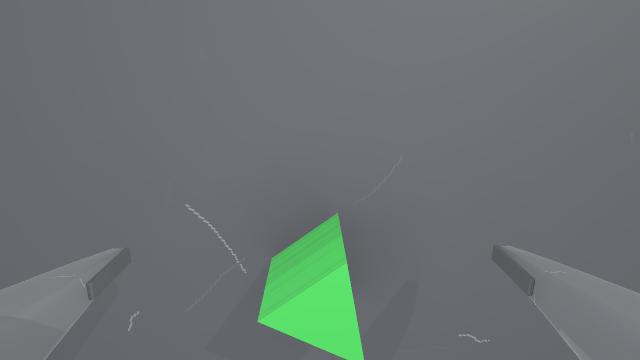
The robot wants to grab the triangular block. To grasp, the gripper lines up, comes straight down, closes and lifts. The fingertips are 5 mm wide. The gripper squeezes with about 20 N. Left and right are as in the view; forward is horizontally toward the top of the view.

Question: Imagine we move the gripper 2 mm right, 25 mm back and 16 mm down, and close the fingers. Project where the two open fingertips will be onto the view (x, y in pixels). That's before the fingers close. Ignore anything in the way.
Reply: (167, 296) and (467, 293)

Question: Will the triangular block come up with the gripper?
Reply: Yes.
